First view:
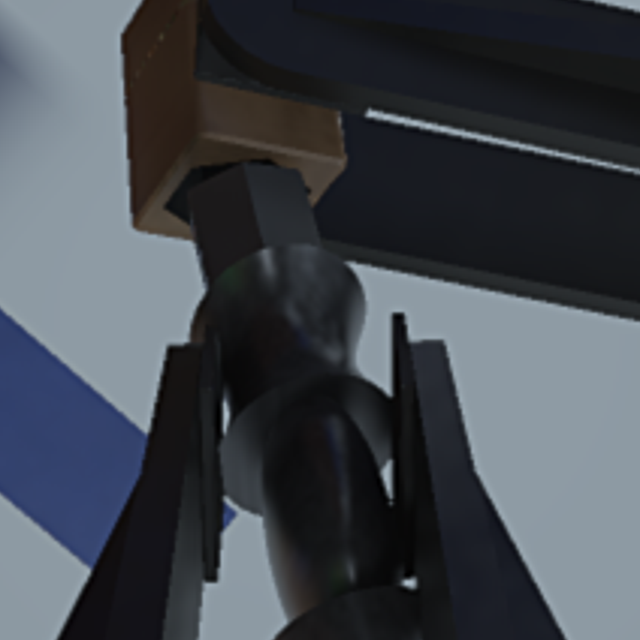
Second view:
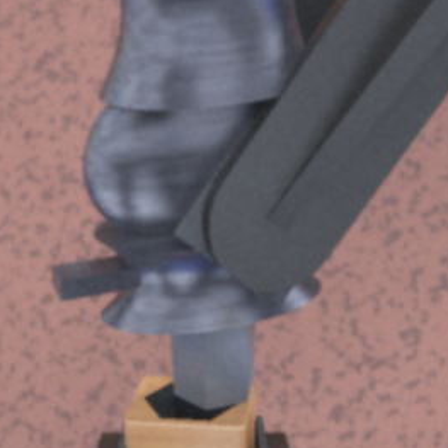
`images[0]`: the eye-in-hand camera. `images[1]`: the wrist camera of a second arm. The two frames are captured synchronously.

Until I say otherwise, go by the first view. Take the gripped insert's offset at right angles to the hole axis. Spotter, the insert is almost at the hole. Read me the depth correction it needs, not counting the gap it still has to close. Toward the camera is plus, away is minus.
-3.3 mm

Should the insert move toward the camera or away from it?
away

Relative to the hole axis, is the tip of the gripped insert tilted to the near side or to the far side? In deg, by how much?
Near side, 3 degrees

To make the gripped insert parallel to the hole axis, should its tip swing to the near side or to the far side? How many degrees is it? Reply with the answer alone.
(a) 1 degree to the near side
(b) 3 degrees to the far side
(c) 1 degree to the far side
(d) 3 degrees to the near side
b
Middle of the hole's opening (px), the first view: (237, 199)
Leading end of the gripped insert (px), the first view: (244, 195)
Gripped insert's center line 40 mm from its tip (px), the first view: (345, 599)
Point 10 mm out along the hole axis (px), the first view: (245, 289)
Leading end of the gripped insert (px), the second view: (214, 386)
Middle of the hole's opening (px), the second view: (191, 400)
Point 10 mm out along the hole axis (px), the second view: (190, 336)
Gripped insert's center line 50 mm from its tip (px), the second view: (209, 31)
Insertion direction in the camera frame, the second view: [0.02, 0.89, 0.45]
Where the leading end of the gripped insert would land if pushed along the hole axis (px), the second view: (214, 398)
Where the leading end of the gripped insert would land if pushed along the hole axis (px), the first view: (242, 179)

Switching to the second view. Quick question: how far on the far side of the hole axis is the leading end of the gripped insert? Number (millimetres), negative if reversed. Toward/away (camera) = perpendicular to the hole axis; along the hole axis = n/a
0.4
